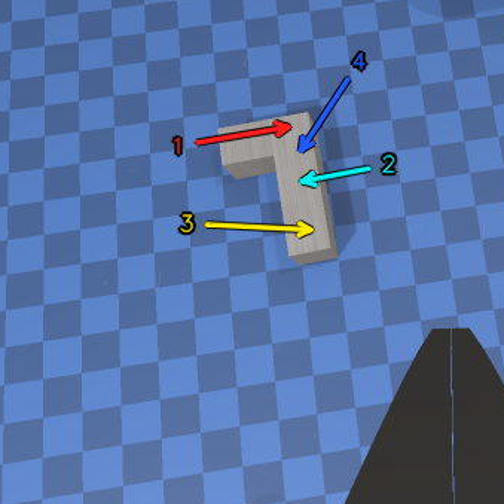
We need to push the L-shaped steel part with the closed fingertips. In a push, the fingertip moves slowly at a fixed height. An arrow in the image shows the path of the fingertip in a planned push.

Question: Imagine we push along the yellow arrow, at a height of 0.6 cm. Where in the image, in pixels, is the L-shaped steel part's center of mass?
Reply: (290, 178)

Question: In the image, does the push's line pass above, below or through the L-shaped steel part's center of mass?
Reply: Below it

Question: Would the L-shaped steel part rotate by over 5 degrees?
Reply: Yes.
